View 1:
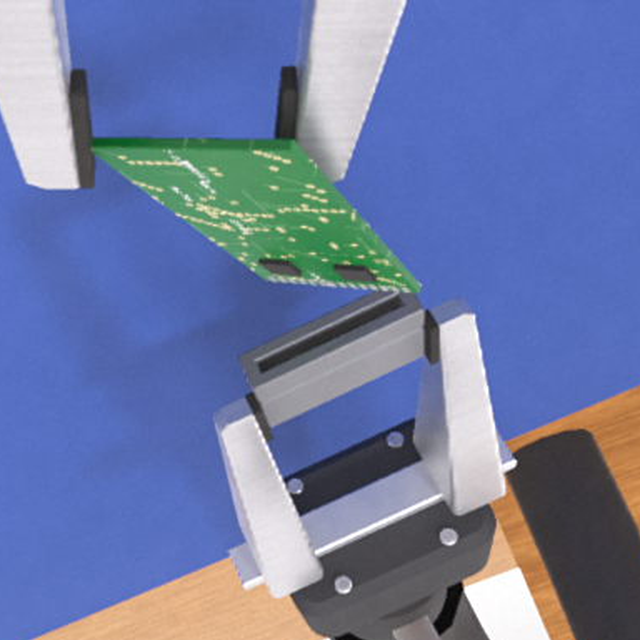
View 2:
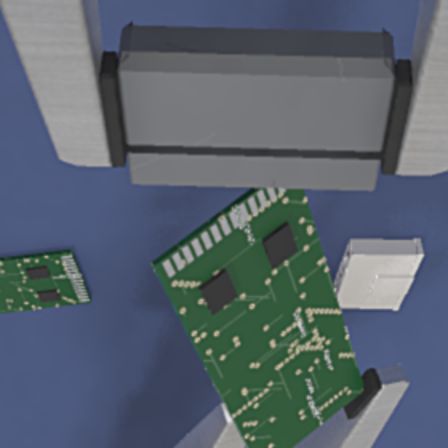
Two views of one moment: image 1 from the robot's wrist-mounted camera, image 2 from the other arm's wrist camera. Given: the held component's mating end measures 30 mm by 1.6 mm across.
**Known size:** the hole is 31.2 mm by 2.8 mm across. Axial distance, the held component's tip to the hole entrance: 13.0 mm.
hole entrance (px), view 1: (329, 332)
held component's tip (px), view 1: (341, 283)
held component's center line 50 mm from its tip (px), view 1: (239, 193)
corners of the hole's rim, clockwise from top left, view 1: (255, 361), (398, 293), (404, 304), (261, 372)
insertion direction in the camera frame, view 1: [0.24, 0.35, 0.90]
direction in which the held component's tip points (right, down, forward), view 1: [0.45, 0.15, 0.88]
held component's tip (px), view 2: (223, 211)
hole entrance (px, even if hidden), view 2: (253, 167)
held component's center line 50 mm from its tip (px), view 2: (292, 380)
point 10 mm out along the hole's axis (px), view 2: (252, 210)
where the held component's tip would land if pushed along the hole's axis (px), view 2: (223, 156)
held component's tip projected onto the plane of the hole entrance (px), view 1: (346, 313)

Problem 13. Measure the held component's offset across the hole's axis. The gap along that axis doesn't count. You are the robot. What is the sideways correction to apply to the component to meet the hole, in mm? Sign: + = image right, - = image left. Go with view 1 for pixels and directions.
-3.9 mm

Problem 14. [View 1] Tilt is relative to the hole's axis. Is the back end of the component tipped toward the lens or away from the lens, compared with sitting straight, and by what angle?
Toward the lens, 9°

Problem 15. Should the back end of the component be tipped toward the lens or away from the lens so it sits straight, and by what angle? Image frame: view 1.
Away from the lens, 9°

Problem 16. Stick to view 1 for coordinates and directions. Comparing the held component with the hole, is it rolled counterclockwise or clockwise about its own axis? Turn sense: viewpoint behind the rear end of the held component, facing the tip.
clockwise

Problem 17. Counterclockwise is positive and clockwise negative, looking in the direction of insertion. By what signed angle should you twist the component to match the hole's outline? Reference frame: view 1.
+38°

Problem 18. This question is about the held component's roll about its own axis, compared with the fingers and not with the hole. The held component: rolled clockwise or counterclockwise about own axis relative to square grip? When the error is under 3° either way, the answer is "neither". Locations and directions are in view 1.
clockwise

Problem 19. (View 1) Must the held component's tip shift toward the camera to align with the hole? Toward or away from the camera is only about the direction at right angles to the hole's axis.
yes

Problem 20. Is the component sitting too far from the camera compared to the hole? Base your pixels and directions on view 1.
Yes

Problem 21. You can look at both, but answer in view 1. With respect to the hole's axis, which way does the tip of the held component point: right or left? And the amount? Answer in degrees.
right, 14°

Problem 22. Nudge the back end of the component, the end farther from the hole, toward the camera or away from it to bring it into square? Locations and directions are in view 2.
Away from it
